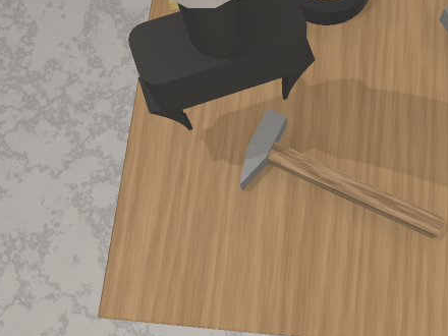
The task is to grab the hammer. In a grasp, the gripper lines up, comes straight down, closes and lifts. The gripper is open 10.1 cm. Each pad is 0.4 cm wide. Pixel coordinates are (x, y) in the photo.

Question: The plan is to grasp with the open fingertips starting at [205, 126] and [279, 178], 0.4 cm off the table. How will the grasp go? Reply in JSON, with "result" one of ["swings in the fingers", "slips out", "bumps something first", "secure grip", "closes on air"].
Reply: {"result": "secure grip"}
